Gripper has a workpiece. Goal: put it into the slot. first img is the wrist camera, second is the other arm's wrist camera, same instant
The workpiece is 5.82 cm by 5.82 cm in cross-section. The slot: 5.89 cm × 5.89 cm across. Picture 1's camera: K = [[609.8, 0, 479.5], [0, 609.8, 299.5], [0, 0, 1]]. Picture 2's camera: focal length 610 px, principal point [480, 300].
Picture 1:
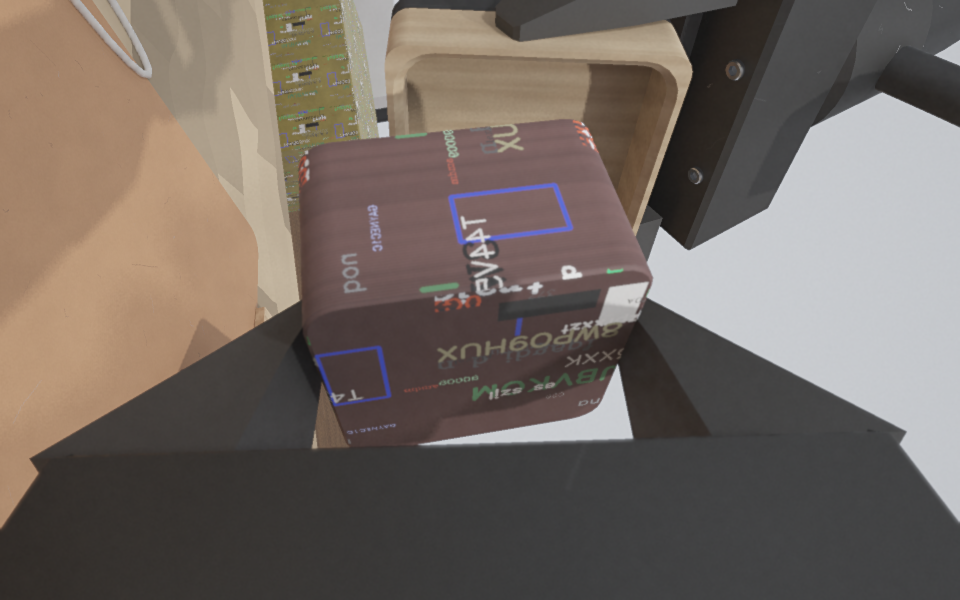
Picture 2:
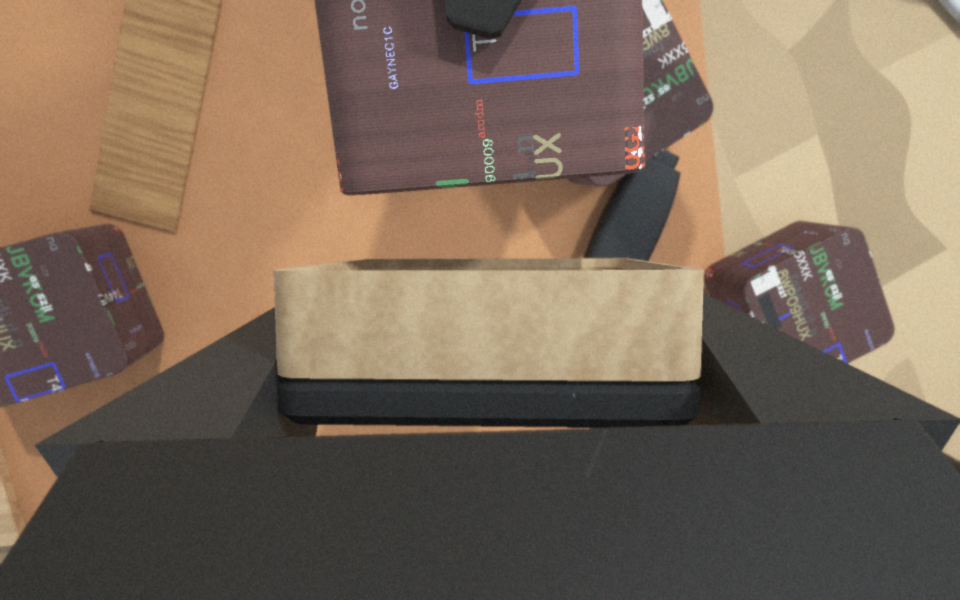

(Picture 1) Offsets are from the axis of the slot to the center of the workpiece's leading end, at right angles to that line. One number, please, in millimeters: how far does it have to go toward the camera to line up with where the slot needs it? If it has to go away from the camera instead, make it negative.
-1 mm

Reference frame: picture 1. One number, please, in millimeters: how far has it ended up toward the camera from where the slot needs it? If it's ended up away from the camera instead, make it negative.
+1 mm

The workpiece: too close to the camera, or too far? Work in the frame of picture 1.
Too close

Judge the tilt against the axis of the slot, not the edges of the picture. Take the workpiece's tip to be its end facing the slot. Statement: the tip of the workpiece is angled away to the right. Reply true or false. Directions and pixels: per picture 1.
false

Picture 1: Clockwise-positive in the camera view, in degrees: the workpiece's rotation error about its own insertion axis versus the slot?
-2°

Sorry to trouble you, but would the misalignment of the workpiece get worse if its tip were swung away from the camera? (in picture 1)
No

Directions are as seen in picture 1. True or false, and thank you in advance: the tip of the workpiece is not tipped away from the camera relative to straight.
True

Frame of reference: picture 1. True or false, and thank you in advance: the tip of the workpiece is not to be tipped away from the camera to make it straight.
False

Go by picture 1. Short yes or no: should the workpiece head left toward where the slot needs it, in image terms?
No

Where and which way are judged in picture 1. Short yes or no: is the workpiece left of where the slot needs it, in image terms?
Yes

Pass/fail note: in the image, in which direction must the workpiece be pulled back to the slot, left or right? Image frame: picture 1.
Right
